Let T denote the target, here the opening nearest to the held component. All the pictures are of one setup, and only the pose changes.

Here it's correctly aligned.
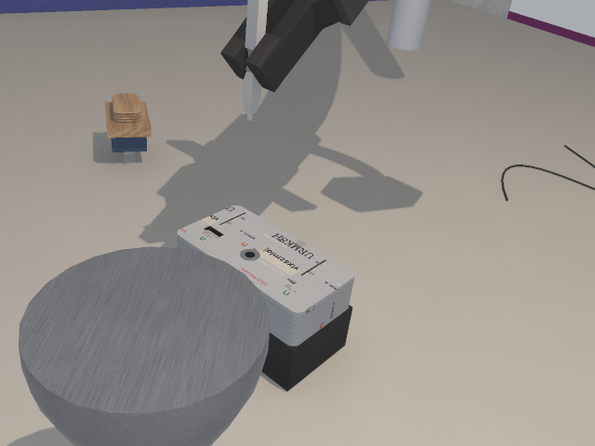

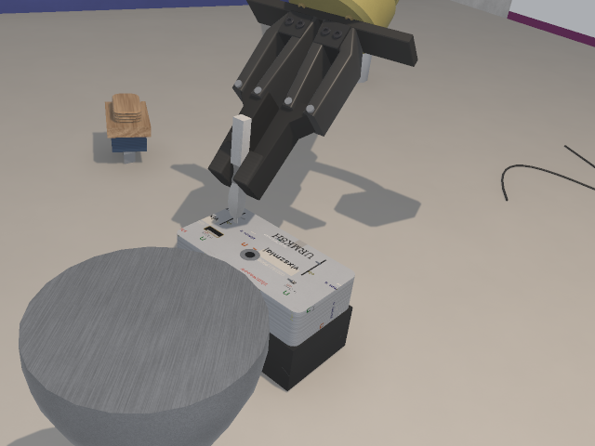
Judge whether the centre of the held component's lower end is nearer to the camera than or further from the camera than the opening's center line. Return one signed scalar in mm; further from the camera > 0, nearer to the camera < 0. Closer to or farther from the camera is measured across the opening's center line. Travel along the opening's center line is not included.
-5.8
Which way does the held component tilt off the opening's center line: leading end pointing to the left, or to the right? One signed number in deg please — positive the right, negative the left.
0

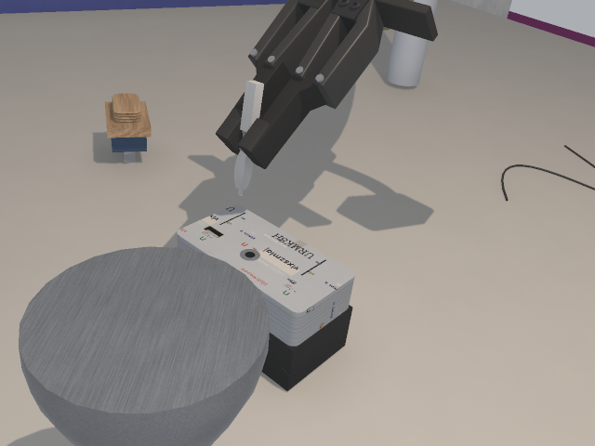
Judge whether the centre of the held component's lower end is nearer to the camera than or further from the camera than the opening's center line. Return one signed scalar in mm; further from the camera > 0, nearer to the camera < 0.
-0.4
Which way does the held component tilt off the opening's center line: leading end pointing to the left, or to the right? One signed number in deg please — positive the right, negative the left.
-4
